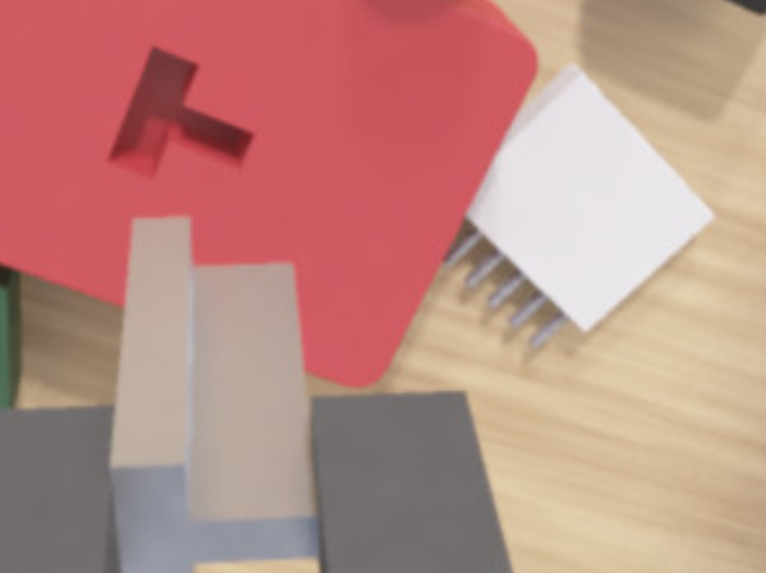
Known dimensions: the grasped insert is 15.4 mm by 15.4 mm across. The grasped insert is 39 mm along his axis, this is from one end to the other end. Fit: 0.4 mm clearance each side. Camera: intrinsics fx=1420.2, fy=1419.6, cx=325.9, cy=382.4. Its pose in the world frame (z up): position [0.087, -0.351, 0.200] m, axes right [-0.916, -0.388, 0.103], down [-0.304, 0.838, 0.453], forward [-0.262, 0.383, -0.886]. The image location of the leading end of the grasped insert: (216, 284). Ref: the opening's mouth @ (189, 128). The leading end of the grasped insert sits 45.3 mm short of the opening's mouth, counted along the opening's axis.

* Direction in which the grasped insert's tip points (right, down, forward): [-0.07, -0.56, 0.83]
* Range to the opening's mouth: 18.5 cm
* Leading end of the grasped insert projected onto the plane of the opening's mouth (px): (204, 146)
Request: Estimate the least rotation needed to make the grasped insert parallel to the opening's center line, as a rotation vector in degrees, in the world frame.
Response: [7, 1, 0]
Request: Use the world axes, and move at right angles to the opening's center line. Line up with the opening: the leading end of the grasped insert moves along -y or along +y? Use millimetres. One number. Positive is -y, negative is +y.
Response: 2
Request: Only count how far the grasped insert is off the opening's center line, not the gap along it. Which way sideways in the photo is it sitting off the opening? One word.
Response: right
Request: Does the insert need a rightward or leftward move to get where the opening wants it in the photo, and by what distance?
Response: Leftward, 2 mm
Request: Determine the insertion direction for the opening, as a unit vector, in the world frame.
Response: [0.00, 0.00, -1.00]
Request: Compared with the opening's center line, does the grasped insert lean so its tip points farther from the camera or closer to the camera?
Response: Closer
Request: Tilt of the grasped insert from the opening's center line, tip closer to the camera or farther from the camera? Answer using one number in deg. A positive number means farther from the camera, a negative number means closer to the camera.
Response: -7
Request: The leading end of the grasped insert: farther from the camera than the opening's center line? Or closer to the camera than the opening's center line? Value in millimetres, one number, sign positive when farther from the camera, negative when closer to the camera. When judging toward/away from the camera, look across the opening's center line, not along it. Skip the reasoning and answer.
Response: 3
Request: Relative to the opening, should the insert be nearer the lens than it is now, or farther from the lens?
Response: Nearer
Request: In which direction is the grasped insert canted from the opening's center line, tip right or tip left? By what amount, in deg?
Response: 2° right
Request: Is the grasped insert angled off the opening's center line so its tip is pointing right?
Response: Yes
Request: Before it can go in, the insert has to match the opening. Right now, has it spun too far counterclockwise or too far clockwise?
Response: counterclockwise
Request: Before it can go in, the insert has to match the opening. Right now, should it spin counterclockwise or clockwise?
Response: clockwise
